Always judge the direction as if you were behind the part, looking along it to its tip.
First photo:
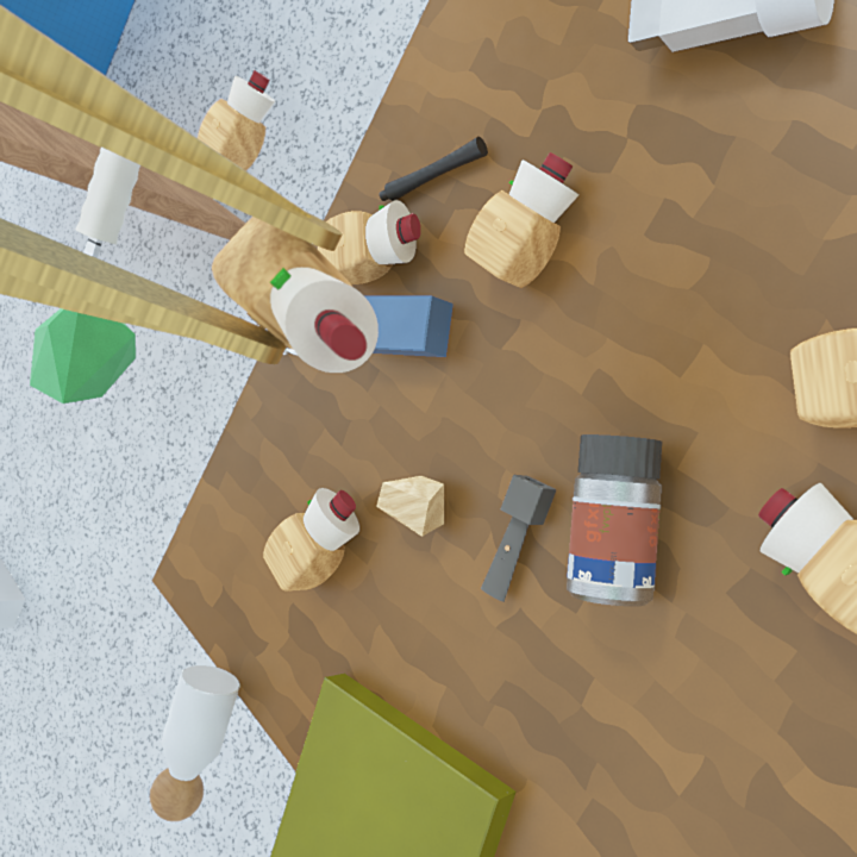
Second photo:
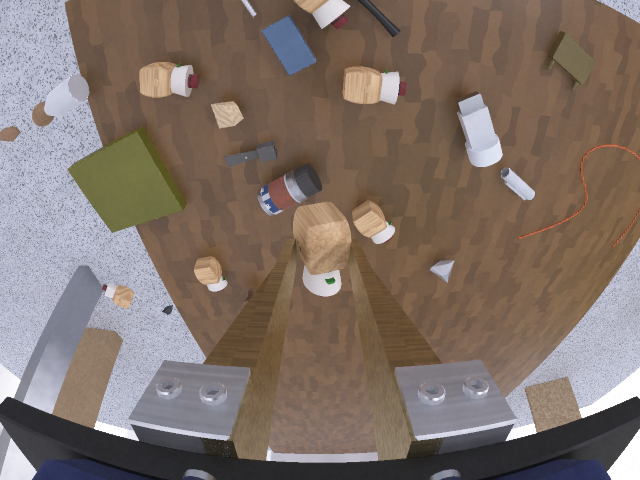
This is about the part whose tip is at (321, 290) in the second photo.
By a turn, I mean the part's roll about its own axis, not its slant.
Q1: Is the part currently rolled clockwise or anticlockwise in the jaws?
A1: anticlockwise
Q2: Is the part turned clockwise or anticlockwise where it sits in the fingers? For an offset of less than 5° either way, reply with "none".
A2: anticlockwise
